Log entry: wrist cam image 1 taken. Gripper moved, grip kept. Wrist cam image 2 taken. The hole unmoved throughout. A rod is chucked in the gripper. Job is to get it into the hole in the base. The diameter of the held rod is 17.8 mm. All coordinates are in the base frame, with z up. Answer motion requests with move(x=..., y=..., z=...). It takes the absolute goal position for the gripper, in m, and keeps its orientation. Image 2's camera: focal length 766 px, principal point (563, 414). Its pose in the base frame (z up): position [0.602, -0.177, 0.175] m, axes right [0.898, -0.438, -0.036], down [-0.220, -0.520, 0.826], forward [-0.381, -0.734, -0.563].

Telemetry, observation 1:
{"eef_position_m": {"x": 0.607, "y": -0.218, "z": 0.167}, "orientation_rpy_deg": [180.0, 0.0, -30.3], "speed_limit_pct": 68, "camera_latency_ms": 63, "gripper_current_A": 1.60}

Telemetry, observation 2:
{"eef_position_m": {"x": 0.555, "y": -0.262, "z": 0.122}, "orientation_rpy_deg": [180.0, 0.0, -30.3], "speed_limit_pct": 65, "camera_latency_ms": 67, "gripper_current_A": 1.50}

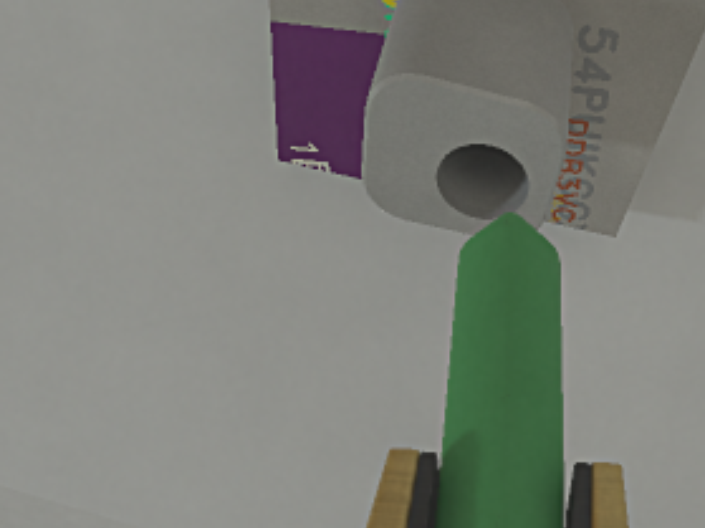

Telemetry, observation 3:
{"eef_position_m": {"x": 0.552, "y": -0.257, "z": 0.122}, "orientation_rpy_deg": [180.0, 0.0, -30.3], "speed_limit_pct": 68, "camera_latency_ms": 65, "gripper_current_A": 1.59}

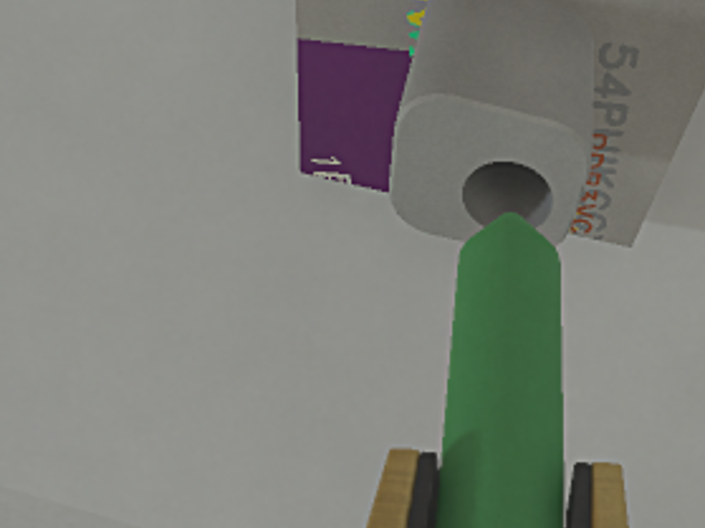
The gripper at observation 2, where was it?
{"x": 0.555, "y": -0.262, "z": 0.122}
